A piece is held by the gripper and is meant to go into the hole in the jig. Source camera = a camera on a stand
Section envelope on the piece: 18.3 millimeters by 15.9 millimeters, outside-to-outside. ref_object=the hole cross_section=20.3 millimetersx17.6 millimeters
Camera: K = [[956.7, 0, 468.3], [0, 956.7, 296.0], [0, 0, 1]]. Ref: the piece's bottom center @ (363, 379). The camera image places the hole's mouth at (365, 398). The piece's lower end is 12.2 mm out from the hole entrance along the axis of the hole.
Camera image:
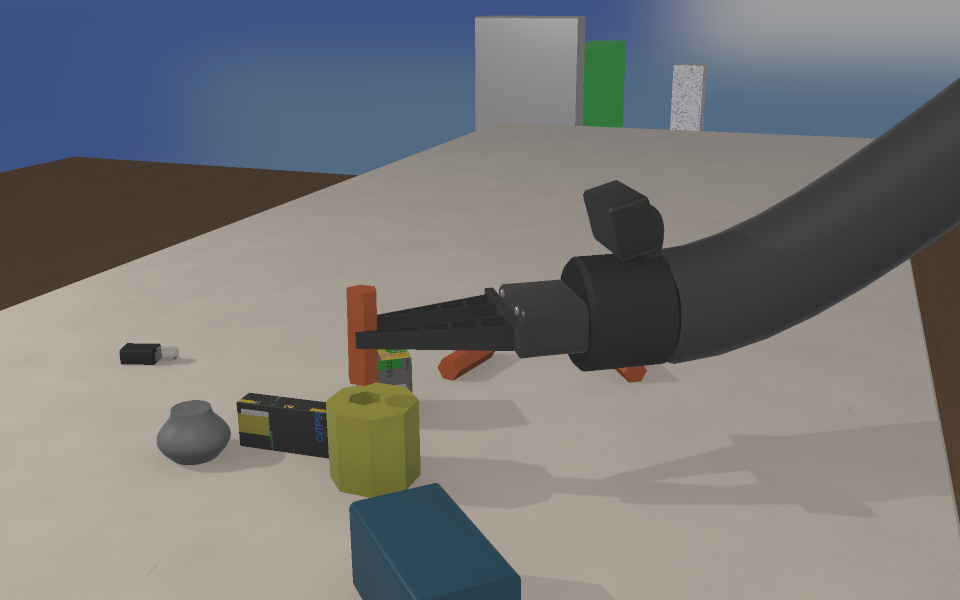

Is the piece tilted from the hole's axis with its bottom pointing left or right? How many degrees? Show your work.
Bottom at (363, 379)
50 mm back along its center line: (361, 297)
If it were straight, that would be at (359, 297)
The difference has a component of 2.0 px right
At about 1.79 px/mm, that's 2.0 / 1.79 = 1.1 mm
Its top leans asin(1.1 / 50) = 1° that way, so its bottom points left
So: Left, 1°
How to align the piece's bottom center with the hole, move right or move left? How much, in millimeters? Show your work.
Bottom at (363, 379), hole at (365, 398)
Gap along the axis ≈ 12.2 mm
Pushed straight in, it lands at (364, 399)
Its miss has a component of 0.9 px left
Scale that way ≈ 1.73 px/mm
Offset = 0.9 / 1.73 = 0.5 mm
So: Right, 0.5 mm
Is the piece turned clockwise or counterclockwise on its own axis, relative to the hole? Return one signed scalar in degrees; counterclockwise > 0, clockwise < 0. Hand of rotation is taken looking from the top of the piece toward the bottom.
11
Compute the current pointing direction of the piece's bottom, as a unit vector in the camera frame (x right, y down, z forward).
[-0.01, 0.95, 0.30]
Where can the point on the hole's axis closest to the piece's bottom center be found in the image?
(364, 378)
